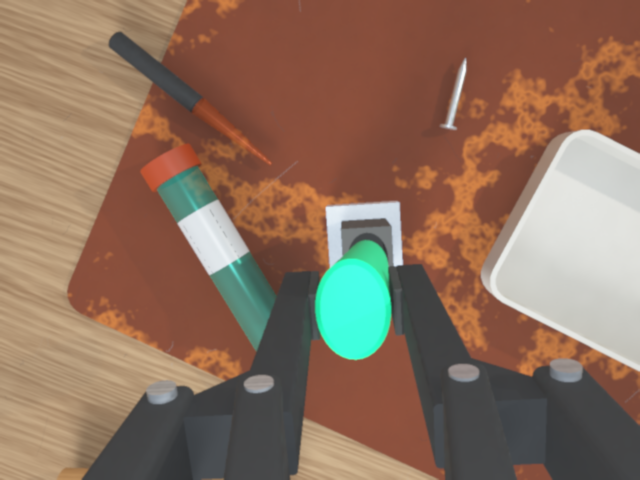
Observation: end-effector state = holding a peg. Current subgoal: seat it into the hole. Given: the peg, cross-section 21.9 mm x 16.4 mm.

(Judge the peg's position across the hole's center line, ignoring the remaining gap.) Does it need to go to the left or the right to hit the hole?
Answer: right

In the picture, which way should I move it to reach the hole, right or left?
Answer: right

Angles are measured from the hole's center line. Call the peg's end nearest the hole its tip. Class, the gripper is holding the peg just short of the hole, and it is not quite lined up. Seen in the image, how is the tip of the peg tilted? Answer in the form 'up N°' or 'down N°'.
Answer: down 4°

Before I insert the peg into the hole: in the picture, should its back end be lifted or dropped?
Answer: Dropped

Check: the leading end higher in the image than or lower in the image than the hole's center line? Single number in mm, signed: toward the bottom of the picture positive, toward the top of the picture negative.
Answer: -0.5

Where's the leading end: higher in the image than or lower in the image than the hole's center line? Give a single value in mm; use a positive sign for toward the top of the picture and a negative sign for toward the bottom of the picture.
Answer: 0.5

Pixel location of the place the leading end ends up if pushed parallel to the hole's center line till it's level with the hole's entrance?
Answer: [365, 258]

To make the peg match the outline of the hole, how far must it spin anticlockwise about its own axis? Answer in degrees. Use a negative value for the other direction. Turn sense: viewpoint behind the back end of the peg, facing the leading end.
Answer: 0

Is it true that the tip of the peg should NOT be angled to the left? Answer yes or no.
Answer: no

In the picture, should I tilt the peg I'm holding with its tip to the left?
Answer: Yes

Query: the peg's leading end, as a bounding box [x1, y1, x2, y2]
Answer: [349, 243, 385, 293]

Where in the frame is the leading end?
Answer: [367, 268]

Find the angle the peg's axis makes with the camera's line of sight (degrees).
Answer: 5

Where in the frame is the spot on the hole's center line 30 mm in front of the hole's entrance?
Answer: [370, 270]

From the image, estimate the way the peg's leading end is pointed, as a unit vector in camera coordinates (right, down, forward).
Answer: [0.10, -0.04, 0.99]
